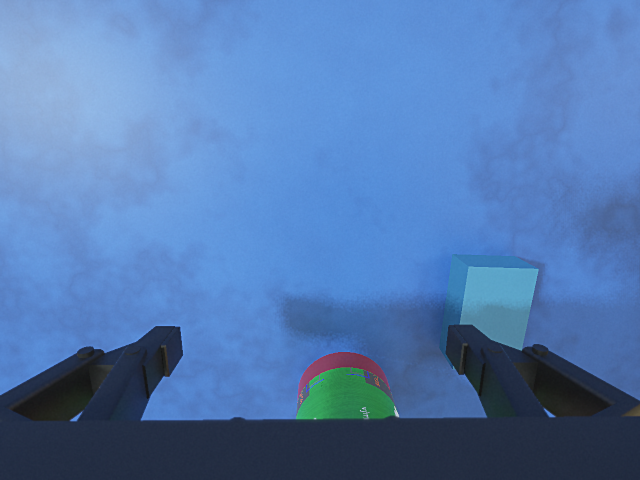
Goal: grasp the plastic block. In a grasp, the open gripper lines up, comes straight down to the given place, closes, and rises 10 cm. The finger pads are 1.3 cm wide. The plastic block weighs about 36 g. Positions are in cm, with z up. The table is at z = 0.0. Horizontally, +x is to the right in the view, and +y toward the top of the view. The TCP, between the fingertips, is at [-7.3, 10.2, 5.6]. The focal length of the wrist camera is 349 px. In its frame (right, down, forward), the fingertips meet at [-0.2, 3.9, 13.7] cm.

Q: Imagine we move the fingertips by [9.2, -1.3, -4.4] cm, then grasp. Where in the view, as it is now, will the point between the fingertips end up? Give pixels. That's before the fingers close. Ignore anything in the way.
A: [489, 316]

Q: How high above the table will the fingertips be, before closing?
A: 1.3 cm

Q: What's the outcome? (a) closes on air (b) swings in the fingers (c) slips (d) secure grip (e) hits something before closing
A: d

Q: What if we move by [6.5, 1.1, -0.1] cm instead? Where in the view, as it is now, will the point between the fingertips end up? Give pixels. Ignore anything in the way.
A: [480, 312]

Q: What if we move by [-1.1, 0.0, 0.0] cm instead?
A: [286, 340]

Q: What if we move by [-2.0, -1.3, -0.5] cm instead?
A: [266, 360]
